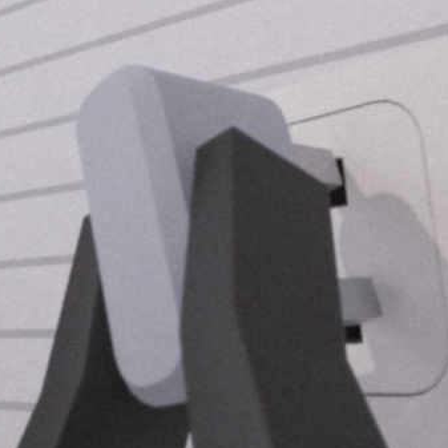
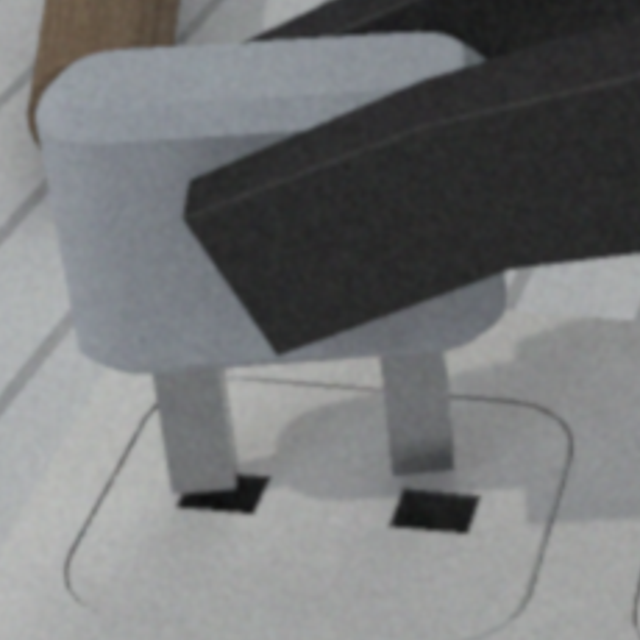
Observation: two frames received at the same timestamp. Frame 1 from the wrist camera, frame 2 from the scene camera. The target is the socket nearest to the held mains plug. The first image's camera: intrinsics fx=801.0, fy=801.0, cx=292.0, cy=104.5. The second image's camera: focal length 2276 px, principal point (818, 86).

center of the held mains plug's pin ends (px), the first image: (348, 234)
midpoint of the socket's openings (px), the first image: (338, 249)
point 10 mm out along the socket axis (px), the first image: (300, 251)
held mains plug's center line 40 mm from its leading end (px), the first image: (169, 226)
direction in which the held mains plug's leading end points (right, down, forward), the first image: [0.61, 0.15, 0.78]
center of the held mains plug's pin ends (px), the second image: (315, 473)
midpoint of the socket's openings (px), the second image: (329, 501)
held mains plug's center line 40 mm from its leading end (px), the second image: (273, 136)
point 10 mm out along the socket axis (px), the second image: (320, 424)
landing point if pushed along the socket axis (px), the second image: (316, 480)
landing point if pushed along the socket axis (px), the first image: (351, 234)
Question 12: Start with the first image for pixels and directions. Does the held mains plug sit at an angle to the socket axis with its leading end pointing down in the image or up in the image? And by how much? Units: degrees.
down, 2 degrees
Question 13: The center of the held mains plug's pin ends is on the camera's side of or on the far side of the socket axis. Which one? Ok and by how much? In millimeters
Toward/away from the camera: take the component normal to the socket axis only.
camera's side, 2.8 mm
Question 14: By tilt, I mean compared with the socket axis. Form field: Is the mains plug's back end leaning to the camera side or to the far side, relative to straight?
The back end leans 2° to the camera side.
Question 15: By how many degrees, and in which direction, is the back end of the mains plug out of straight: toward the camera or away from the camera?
2°, toward the camera
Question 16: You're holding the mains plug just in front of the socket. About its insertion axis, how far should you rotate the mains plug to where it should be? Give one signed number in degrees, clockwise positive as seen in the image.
+14°
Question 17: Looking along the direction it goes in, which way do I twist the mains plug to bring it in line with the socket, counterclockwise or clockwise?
Twist it 14° clockwise.
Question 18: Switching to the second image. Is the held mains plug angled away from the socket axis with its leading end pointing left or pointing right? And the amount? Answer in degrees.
right, 1 degree
